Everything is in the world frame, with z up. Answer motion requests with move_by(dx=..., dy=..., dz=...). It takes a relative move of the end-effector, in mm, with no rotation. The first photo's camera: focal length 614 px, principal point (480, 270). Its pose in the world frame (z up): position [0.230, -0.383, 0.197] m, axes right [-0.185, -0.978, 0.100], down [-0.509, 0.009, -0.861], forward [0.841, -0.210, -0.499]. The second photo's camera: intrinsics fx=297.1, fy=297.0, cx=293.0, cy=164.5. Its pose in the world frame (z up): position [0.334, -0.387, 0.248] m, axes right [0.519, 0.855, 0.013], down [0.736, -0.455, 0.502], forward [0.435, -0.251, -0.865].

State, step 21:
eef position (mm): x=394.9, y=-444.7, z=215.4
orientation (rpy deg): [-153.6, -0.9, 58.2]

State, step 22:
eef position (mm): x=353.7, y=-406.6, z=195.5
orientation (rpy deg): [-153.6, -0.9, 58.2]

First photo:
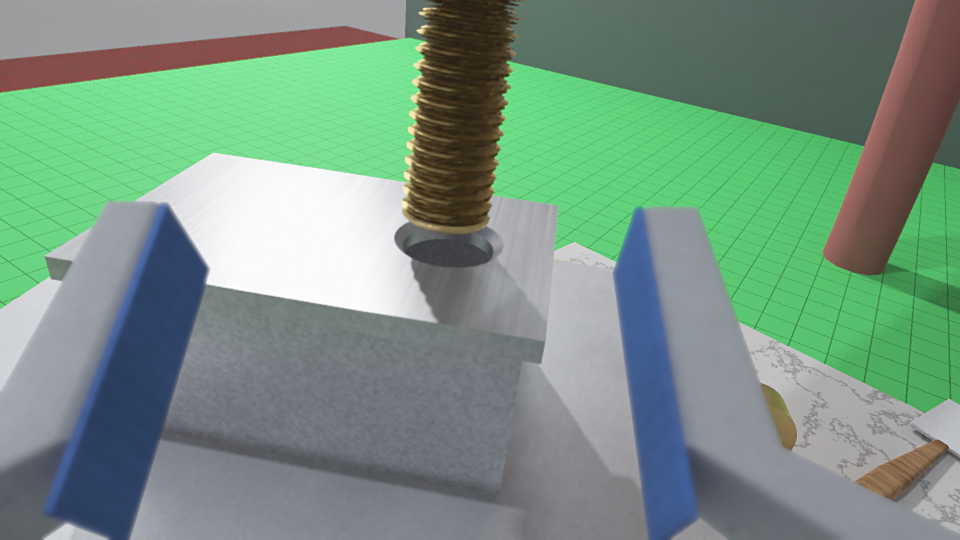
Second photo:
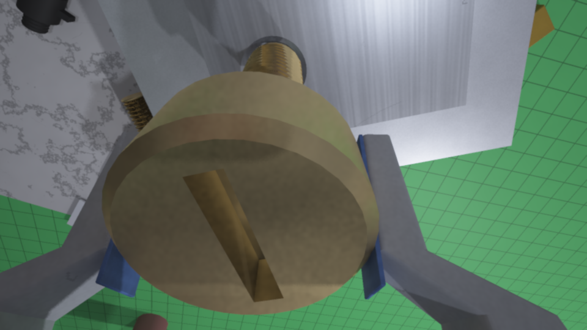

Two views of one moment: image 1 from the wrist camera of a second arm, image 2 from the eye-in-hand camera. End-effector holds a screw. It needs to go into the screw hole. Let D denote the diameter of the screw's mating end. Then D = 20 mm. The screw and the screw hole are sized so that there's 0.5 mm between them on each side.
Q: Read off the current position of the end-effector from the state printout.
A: x=353.7, y=-406.6, z=195.5

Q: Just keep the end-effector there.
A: move_by(dx=0.0, dy=0.0, dz=0.0)

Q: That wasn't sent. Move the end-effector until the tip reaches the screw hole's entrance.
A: move_by(dx=1.2, dy=-1.5, dz=-6.3)
